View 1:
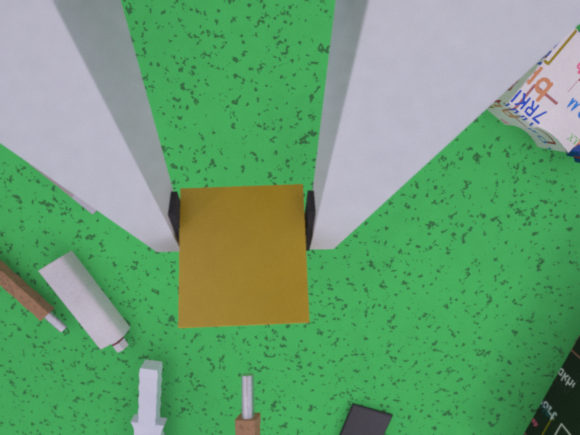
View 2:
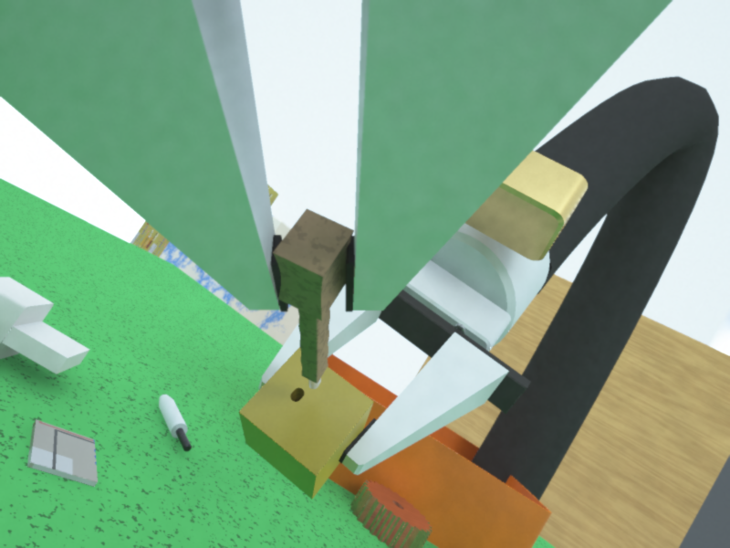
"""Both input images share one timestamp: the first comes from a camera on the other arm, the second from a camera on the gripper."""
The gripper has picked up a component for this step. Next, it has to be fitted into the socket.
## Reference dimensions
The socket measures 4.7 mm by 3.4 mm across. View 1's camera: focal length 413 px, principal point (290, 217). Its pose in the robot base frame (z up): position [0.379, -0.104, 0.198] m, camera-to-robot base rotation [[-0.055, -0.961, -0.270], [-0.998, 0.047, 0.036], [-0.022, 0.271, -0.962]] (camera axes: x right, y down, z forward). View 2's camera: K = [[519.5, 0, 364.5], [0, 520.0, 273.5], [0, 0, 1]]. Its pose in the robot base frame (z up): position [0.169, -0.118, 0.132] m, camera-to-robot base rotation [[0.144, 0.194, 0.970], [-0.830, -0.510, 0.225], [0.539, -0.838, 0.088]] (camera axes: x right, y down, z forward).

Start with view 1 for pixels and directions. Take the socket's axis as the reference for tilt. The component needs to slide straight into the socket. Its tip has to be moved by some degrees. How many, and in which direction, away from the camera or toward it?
3 degrees, away from the camera.
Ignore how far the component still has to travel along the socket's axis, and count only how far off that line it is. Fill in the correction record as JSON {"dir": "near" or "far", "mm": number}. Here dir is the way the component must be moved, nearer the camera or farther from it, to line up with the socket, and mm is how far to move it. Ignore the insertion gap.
{"dir": "far", "mm": 2.6}
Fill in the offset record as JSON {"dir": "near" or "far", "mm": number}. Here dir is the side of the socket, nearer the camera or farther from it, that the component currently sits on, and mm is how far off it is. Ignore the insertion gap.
{"dir": "near", "mm": 2.6}
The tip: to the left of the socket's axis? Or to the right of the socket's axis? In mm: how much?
4.1 mm right
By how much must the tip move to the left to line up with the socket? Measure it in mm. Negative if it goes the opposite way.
4.1
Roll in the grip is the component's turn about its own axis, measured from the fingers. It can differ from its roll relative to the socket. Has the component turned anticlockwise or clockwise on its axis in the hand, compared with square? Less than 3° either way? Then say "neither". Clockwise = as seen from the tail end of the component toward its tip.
clockwise
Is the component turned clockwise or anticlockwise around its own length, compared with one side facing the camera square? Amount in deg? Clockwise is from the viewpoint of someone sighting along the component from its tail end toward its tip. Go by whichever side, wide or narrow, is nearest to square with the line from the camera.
Unclear from this view: probably between 5° clockwise and 23° anticlockwise. I'd look again from closer, or from another side.
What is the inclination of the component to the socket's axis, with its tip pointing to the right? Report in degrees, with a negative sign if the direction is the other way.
1
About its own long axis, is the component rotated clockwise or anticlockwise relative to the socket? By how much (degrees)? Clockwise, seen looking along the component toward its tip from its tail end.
9° anticlockwise
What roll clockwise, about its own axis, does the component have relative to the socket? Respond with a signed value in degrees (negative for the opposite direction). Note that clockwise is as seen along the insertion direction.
-9
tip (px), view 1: (247, 374)
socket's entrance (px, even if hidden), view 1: (230, 323)
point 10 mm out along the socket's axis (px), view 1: (230, 364)
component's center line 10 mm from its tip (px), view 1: (248, 418)
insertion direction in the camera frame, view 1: [-0.04, -0.98, 0.20]
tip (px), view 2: (314, 382)
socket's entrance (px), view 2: (297, 394)
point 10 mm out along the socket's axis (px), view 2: (297, 381)
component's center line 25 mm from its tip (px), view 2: (314, 345)
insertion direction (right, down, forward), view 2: [-0.12, 0.56, 0.82]
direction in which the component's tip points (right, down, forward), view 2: [-0.08, 0.54, 0.84]
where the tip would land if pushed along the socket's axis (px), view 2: (313, 398)
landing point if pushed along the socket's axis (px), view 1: (246, 323)
